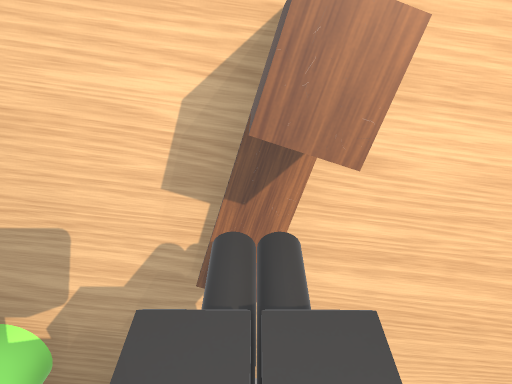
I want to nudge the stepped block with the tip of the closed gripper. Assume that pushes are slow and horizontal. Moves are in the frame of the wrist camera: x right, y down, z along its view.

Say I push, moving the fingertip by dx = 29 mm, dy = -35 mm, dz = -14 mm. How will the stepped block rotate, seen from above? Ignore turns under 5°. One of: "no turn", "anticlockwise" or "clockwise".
anticlockwise

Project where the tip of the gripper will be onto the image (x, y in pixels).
(364, 138)
